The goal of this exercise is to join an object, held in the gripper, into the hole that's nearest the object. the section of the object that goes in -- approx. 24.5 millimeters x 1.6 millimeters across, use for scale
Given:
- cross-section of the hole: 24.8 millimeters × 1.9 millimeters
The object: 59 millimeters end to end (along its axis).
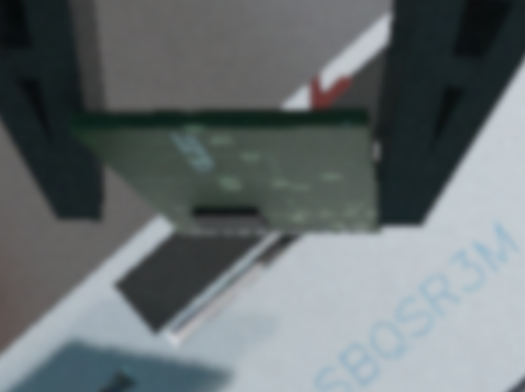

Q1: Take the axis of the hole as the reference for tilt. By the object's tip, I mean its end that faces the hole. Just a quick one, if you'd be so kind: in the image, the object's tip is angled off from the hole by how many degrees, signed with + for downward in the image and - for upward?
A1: -2.8°

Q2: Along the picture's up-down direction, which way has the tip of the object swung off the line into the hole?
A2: Upward

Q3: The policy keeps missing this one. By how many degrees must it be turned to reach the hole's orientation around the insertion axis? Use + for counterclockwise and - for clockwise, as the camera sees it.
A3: 41.4°

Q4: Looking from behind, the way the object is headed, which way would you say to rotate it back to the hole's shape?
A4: Counterclockwise.

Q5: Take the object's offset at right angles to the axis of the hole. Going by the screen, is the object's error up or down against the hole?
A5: The error is up on the screen.

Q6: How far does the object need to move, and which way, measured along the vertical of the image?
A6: 3.3 mm toward the bottom

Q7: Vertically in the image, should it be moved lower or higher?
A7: Lower

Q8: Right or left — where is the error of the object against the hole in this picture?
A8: Right

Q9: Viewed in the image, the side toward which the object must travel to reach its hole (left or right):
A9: Left

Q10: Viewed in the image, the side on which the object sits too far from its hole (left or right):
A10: Right

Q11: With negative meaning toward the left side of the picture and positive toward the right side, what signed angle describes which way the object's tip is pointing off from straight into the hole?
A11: +6.8°
